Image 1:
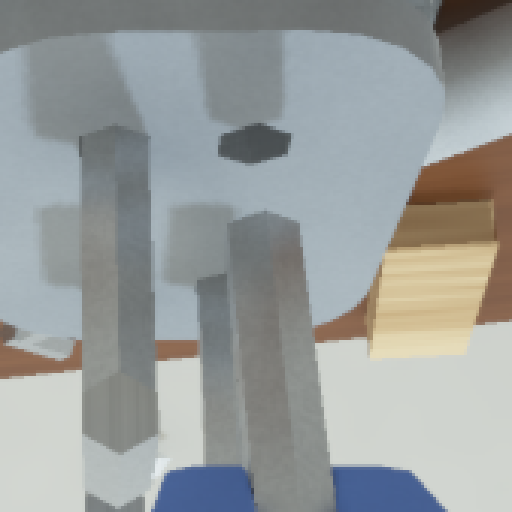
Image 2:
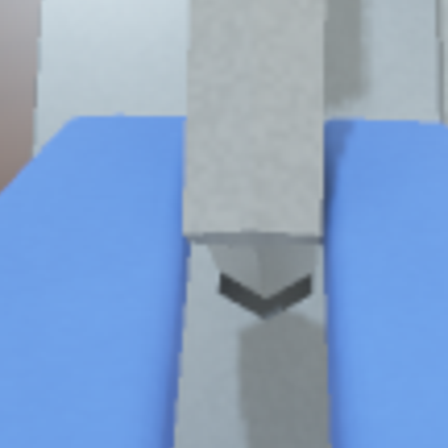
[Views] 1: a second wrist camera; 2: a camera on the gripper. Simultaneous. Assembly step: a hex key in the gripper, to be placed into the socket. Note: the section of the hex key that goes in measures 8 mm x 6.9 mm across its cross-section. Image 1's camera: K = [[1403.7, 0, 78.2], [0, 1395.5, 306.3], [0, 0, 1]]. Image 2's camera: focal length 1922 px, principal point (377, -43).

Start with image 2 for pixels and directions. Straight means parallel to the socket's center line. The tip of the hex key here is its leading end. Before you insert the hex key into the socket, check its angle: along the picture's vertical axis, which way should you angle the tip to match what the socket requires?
Down
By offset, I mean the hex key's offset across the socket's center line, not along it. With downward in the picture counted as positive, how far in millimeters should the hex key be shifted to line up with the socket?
-0.7 mm
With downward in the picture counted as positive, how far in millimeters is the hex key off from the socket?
+0.7 mm
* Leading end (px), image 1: (260, 230)
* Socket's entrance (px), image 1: (254, 144)
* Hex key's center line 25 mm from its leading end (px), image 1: (286, 460)
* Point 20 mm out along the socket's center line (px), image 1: (265, 325)
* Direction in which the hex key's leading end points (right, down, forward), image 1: [-0.02, -0.85, 0.53]
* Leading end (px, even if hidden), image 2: (267, 242)
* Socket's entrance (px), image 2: (266, 266)
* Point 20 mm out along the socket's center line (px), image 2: (268, 194)
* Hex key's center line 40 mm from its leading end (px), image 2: (254, 159)
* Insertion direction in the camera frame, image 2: [-0.06, 0.39, 0.92]
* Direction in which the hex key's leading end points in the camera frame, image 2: [-0.04, 0.25, 0.97]
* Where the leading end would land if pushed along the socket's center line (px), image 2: (266, 275)
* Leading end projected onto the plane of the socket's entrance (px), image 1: (254, 141)
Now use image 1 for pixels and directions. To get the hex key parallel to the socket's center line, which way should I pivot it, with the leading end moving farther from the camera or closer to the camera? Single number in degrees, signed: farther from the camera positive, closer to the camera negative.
-8
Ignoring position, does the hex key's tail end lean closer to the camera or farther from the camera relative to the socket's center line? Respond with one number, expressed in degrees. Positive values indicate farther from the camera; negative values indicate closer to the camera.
-8
